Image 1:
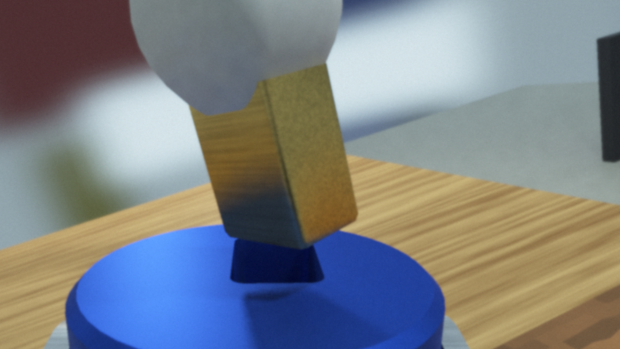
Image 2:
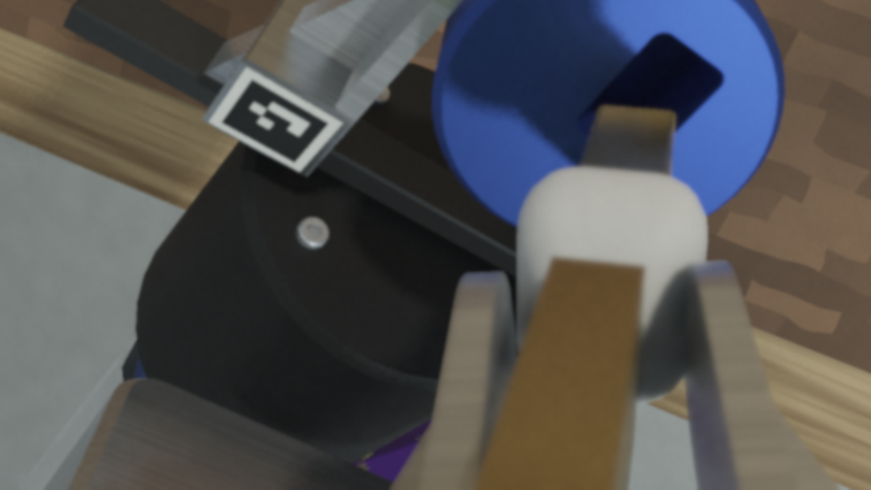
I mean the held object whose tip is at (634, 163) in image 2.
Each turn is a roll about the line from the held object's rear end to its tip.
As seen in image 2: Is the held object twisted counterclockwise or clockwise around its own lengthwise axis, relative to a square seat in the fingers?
Clockwise

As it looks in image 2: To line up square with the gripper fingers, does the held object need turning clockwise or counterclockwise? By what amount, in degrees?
4° counterclockwise
